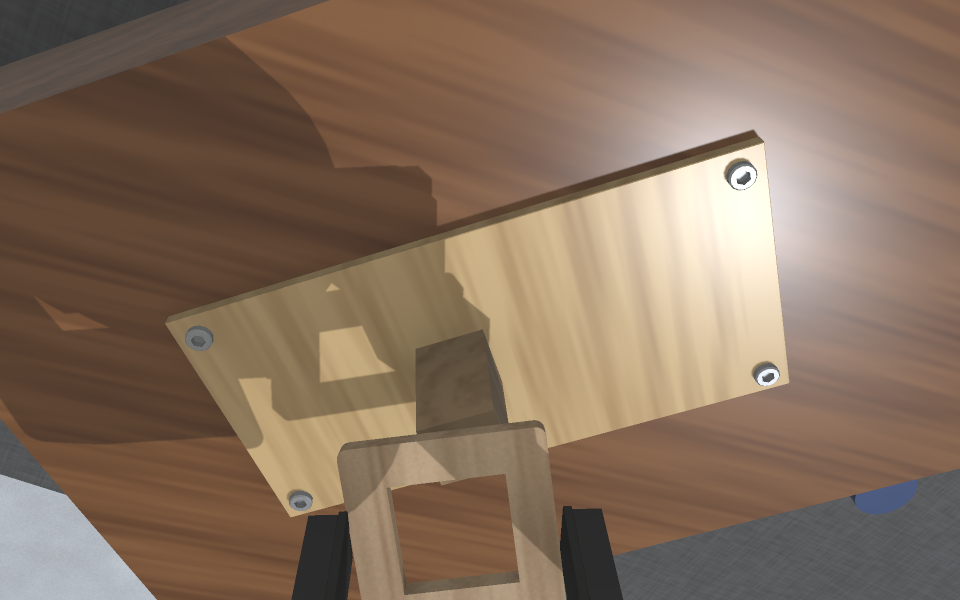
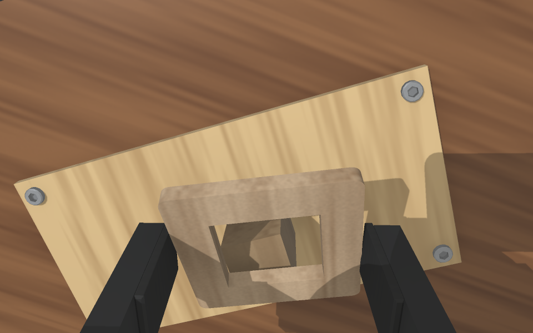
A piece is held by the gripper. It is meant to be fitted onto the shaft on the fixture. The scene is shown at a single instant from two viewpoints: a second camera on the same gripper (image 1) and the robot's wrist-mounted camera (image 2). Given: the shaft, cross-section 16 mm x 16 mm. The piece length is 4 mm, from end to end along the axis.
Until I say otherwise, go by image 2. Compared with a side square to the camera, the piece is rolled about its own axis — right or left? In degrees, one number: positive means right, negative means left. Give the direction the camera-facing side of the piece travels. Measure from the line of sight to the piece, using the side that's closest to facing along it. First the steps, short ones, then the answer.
Across its leading end, its midline runs from [183, 248] to [358, 230]
Square to the camera, that would run from [181, 243] to [358, 235]
So it's rolled about 5° left
=> -5
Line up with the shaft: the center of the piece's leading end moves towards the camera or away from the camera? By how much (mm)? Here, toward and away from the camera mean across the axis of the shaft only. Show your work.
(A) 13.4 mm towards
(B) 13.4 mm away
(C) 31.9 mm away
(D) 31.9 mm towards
Image 2: leading end at [269, 239], shaft at [259, 267]
Image 1: leading end at [454, 525], shaft at [466, 449]
Let g be the gap along the axis, d the offset away from image 2's camera, and s the offset to the right in image 2
s ≈ 2.0 mm
In image 2 it looks -6.5 mm out along the axis: 0.57 g + 0.82 d - 0.01 s = -6.5
In image 1 it looks 14.8 mm out along the axis: 0.69 g - 0.71 d - 0.09 s = 14.8
Solving: g = 7.9 mm, d = -13.4 mm
=> B
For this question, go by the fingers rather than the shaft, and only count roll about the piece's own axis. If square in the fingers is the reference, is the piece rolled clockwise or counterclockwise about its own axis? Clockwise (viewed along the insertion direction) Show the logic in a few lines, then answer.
Across its leading end, its midline runs from [183, 248] to [358, 230]
Square in the fingers, that would run from [181, 241] to [357, 237]
So it's rolled about 7° counterclockwise
=> counterclockwise
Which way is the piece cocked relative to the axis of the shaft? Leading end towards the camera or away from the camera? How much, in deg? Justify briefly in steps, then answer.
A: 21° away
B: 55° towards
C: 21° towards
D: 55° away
If it were straight, the piece would be seen about 31° from end-on
It's seen about 52° from end-on
Its rear end leans 52 - 31 = 21° away from the camera, so its leading end points towards the camera
=> C
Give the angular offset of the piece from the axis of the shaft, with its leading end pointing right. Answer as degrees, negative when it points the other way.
-6
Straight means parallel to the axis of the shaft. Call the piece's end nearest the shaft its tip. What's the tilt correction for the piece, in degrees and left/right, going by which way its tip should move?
6° right
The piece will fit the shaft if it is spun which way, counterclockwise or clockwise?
counterclockwise
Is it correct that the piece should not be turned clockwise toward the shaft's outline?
Yes
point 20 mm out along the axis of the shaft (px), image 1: [473, 527]
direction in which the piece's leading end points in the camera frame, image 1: [0.01, -0.20, 0.98]
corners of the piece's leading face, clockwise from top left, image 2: [158, 187], [361, 165], [356, 280], [202, 294]
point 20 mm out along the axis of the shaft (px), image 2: [253, 321]
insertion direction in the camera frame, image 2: [0.05, -0.35, 0.93]
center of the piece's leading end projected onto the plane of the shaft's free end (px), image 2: [270, 222]
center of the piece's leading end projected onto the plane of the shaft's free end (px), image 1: [453, 495]
